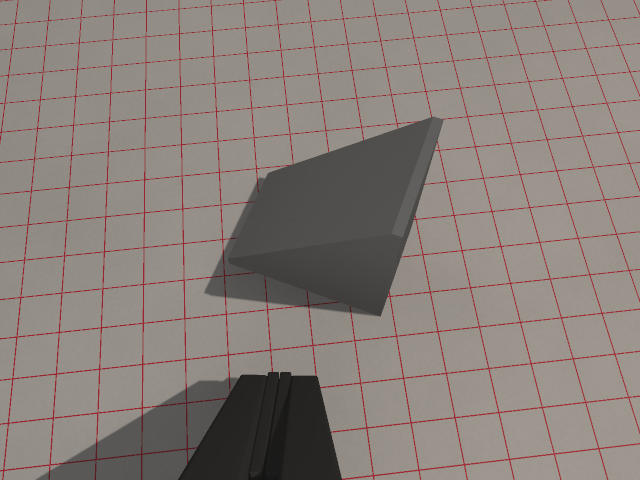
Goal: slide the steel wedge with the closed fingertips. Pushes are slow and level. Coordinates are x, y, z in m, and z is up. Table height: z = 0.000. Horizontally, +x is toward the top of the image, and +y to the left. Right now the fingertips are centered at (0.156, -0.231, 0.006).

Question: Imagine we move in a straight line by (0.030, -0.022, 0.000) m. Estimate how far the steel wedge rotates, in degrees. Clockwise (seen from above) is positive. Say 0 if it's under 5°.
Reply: -29

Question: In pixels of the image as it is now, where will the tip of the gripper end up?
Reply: (376, 273)

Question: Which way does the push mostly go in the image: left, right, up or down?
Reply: up

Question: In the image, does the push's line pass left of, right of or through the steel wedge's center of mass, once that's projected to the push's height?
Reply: Right of it
